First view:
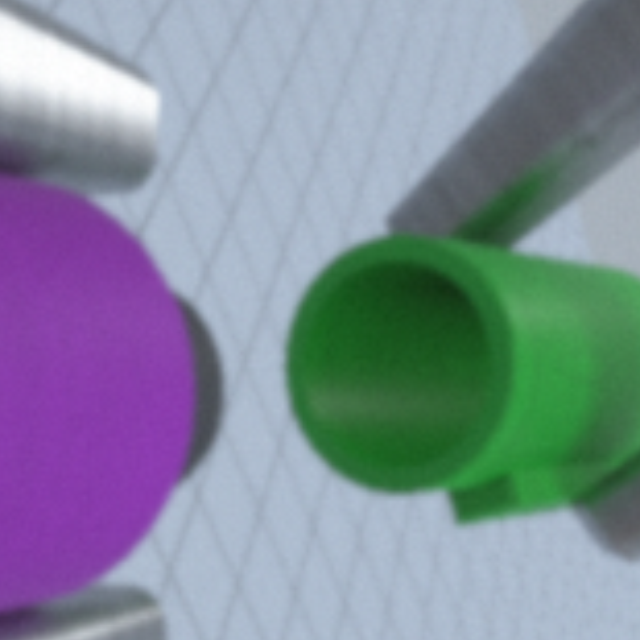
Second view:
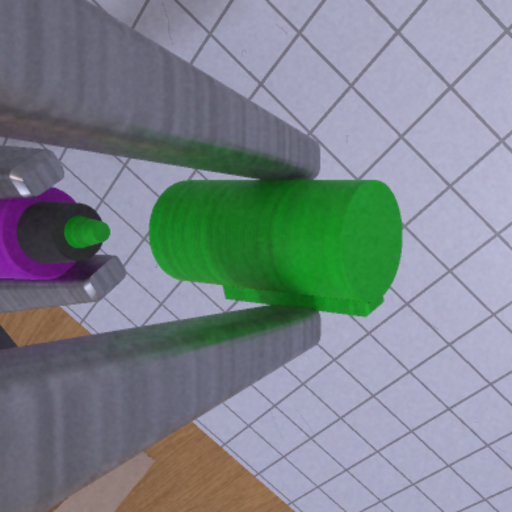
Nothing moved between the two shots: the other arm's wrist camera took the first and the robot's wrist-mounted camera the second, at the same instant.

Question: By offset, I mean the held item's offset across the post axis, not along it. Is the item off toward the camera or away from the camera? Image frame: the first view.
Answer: toward the camera
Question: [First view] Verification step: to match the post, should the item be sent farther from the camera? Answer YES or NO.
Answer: YES
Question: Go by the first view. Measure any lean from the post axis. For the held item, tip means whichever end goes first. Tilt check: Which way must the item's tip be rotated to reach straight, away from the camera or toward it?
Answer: The tip must be rotated 4° toward the camera.
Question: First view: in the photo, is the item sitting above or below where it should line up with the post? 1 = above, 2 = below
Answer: 1
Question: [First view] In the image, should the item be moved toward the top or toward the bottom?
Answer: Bottom
